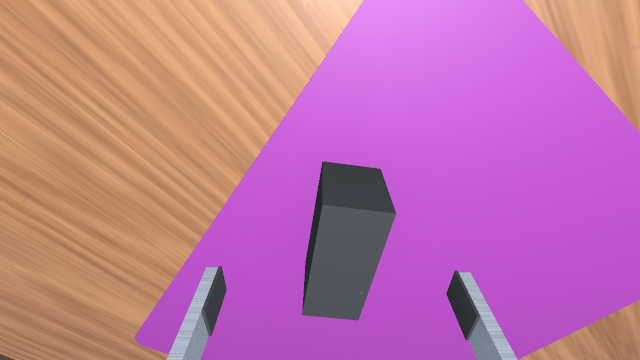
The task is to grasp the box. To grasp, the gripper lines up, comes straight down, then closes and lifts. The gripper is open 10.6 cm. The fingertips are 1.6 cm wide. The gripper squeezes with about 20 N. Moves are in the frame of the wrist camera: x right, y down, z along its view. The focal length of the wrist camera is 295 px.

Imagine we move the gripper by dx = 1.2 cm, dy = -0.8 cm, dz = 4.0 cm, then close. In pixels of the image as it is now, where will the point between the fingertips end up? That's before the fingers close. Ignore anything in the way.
(352, 245)

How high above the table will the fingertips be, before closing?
1.6 cm

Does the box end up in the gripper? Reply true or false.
true
